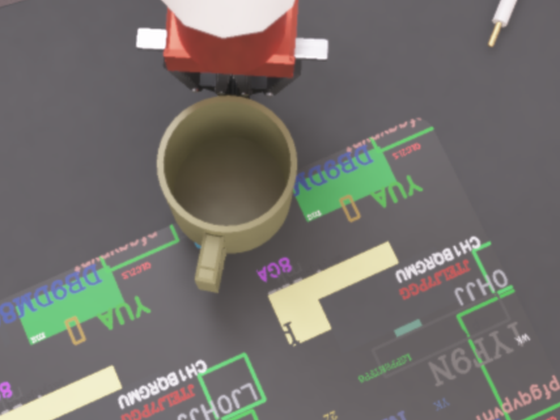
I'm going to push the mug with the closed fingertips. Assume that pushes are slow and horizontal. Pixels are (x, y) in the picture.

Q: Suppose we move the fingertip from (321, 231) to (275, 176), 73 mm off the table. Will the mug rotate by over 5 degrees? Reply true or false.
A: true
